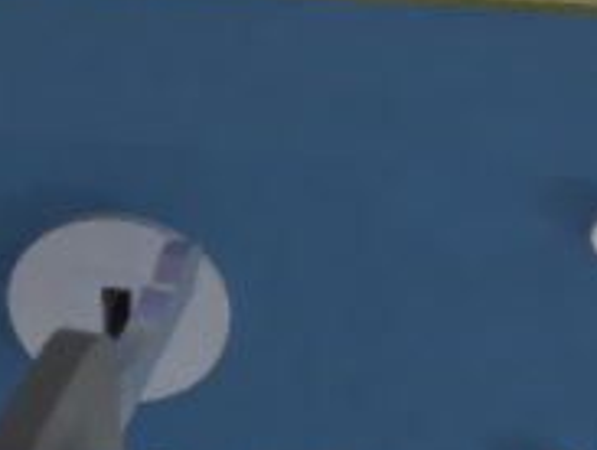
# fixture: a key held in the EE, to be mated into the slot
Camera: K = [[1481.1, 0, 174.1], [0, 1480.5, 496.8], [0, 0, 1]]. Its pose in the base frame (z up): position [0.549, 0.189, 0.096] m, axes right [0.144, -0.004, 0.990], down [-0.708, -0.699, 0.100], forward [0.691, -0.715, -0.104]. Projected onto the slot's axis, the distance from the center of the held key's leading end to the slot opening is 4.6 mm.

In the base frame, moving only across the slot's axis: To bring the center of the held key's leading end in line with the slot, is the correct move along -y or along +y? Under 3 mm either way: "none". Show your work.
Move right ≈ -5.6 mm, along [-0.01, -0.22, 0.97]
Move to the far side ≈ 14.3 mm, along [-0.04, -0.97, -0.22]
y: -5.6 × -0.22 + 14.3 × -0.97 = -12.6 mm
=> -y
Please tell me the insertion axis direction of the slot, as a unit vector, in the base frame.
[1.00, -0.04, 0.00]
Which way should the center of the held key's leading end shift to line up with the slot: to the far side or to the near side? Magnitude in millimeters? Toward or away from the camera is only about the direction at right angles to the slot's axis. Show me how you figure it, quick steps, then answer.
Tip at [188, 249], slot at [117, 315]
Gap along the axis ≈ 4.6 mm
Pushed straight in, it lands at [194, 225]
Its miss has a component of 107.0 px to the near side
Scale that way ≈ 7.48 px/mm
Offset = 107.0 / 7.48 = 14.3 mm
=> far side, 14.3 mm
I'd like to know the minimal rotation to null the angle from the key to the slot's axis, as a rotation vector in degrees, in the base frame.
[0, 9, 0]
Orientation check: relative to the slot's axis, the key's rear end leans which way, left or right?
left
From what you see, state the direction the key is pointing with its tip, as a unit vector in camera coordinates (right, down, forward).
[0.29, -0.65, 0.70]
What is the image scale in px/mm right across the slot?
8.9
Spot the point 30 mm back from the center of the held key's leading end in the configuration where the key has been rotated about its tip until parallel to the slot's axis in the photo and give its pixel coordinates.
[142, 436]
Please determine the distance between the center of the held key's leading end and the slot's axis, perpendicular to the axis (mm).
15.4 mm
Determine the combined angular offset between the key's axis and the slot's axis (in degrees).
9°
